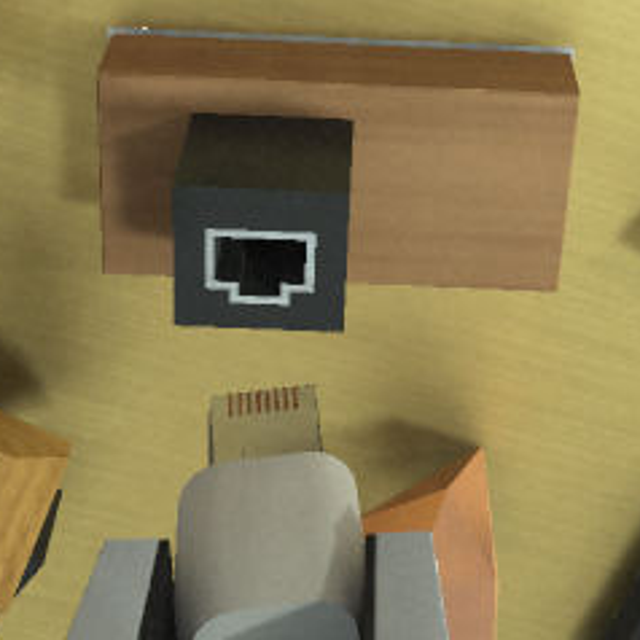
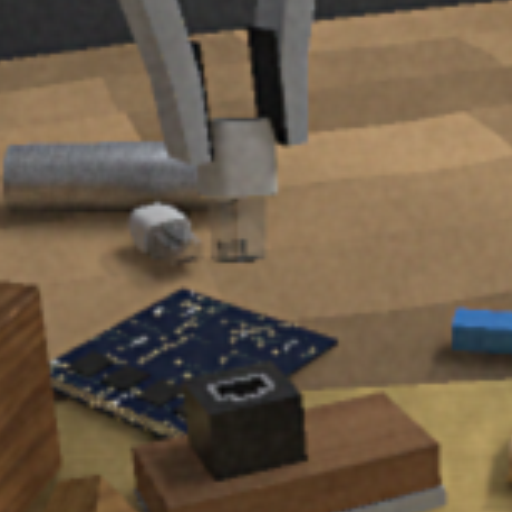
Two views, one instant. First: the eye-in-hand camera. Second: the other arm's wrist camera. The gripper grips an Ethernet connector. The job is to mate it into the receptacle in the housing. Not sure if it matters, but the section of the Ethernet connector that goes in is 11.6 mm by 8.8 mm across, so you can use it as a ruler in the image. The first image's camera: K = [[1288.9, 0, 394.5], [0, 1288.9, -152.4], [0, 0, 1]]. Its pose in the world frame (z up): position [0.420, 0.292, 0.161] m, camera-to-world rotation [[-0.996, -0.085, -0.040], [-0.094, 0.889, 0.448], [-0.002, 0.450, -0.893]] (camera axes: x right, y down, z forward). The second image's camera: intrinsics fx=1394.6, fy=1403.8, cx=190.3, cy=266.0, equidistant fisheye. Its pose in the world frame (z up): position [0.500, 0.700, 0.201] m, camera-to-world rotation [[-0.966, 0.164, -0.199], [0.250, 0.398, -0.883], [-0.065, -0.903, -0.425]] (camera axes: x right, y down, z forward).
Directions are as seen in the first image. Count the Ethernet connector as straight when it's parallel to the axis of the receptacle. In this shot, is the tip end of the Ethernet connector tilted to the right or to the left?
It's tilted to the left.
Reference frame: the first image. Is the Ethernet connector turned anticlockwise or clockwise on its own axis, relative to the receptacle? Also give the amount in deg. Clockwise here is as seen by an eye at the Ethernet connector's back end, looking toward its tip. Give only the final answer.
Anticlockwise, 5°
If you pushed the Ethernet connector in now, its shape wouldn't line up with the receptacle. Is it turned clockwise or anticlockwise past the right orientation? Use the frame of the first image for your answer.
It's turned anticlockwise past it.
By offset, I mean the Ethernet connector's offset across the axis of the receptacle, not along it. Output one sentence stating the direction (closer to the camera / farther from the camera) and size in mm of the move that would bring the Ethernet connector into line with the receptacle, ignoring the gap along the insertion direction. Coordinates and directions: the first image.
Move it 3.8 mm farther from the camera.
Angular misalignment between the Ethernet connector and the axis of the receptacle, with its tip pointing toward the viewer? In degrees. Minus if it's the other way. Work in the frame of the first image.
-8
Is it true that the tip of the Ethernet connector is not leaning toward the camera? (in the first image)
Yes
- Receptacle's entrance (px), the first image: (260, 260)
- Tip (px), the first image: (264, 414)
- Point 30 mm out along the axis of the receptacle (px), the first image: (234, 434)
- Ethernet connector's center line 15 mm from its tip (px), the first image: (268, 512)
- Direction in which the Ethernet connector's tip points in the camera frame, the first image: [-0.13, -0.23, 0.97]
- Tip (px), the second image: (238, 259)
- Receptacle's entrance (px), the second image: (240, 386)
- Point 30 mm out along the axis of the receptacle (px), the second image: (229, 268)
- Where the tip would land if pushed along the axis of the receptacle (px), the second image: (249, 378)
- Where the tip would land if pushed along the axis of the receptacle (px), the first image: (285, 239)
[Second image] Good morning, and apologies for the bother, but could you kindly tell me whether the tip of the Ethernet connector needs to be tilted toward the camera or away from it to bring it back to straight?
Away
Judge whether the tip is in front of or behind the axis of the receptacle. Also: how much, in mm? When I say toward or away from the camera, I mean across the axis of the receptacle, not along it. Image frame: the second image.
Behind, 4.3 mm
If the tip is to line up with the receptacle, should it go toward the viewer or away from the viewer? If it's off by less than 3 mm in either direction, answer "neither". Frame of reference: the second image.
Toward
